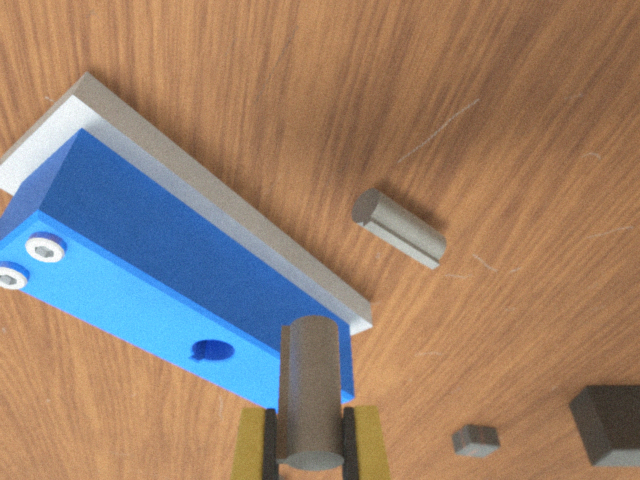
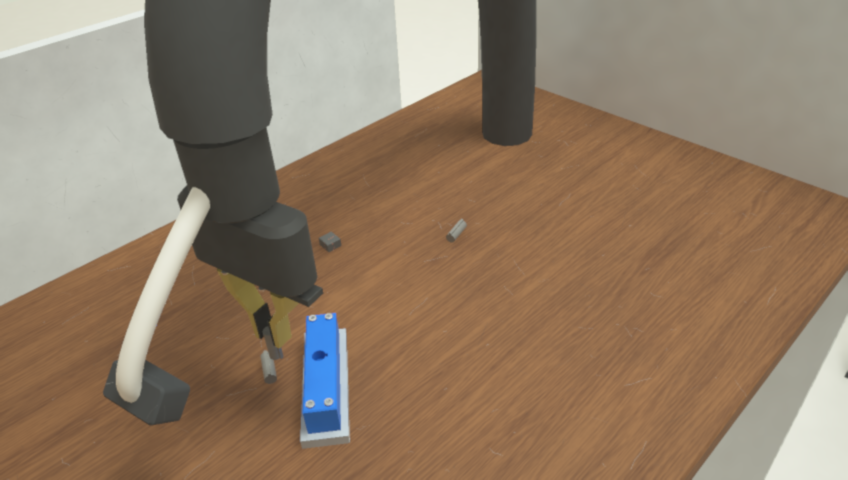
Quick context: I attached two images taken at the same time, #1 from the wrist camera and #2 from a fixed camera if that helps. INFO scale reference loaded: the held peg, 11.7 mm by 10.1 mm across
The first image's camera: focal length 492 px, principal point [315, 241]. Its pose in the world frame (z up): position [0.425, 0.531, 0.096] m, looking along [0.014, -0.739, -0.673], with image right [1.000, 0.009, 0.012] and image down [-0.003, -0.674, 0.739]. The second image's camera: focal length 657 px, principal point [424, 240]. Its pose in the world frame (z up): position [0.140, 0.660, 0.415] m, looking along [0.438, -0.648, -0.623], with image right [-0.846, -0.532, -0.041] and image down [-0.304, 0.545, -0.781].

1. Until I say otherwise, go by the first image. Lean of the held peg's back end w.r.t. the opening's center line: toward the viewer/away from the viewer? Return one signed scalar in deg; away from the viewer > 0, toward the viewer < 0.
0

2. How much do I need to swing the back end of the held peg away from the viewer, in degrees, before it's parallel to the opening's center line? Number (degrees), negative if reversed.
0

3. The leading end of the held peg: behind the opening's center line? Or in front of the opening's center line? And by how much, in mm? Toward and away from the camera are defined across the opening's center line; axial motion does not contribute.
22.4 mm in front

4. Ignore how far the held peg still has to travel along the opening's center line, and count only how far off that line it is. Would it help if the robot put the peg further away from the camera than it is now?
Yes

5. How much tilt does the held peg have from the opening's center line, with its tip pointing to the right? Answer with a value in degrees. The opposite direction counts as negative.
0

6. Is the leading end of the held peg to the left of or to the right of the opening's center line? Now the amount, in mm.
22.0 mm right

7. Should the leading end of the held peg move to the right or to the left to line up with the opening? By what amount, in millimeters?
22.0 mm left

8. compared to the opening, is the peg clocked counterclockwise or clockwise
clockwise

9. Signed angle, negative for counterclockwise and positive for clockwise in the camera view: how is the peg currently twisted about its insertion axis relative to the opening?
38°

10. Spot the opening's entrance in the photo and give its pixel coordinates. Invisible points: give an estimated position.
[213, 351]

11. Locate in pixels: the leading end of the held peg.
[313, 328]

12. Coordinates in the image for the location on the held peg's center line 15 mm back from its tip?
[314, 397]

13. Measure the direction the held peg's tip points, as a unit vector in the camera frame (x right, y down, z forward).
[-0.01, -0.74, 0.67]

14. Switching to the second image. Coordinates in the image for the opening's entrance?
[318, 355]

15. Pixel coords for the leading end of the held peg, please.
[275, 354]

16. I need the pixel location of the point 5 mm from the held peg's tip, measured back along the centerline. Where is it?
[274, 350]

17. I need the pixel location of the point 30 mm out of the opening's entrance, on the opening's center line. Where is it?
[312, 328]

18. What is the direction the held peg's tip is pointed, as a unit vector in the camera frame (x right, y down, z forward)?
[0.04, 0.78, 0.62]

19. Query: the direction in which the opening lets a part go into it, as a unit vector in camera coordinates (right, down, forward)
[0.04, 0.78, 0.62]

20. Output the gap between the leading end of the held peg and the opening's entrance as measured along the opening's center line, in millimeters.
6.2

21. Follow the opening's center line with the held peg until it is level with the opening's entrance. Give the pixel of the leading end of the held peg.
[277, 360]

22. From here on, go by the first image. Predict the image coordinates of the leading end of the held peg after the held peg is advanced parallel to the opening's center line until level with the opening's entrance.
[313, 304]
